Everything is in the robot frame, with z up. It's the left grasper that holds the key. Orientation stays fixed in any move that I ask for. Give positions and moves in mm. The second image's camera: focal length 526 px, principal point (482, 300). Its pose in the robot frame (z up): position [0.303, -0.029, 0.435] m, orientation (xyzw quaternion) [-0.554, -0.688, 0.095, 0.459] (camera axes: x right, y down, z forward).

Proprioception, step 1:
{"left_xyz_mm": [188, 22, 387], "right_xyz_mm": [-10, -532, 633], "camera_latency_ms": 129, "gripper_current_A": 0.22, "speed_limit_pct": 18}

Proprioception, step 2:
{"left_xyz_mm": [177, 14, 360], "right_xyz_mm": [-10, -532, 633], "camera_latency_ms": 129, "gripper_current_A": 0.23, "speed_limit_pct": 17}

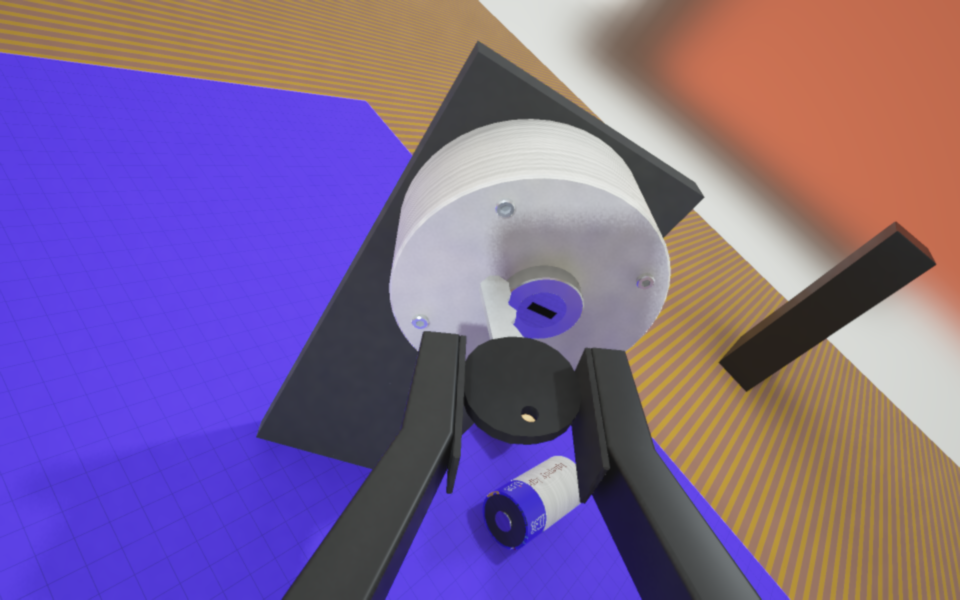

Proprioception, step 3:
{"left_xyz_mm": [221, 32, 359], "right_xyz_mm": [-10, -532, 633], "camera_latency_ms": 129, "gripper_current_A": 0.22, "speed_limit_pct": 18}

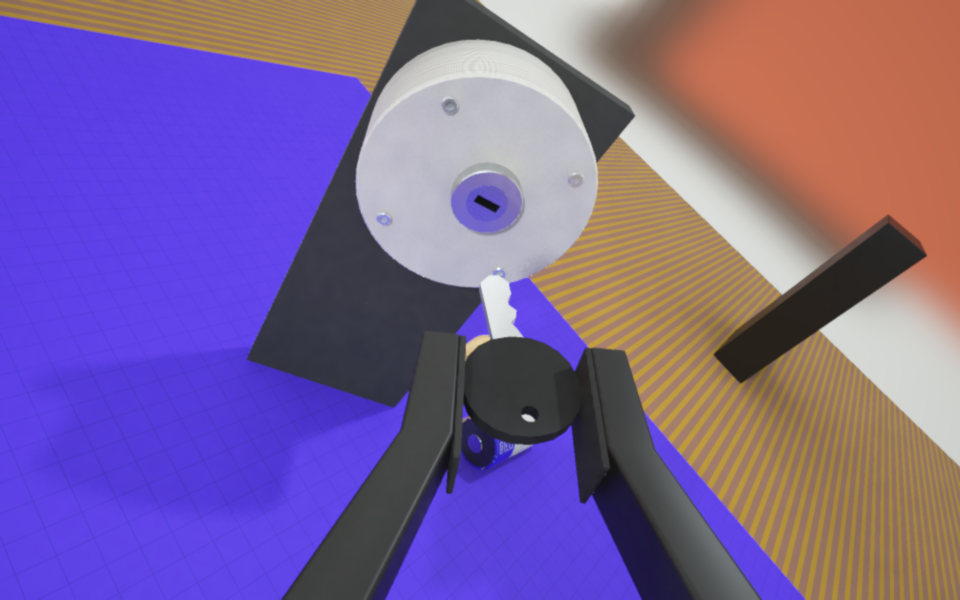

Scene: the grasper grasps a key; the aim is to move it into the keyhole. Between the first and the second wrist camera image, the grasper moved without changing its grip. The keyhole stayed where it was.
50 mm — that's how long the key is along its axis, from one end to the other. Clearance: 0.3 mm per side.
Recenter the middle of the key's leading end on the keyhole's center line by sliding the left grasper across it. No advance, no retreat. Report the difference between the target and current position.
[0, 1, -3]

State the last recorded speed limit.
18%

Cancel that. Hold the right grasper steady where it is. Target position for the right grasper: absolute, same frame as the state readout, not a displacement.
[-10, -532, 633]
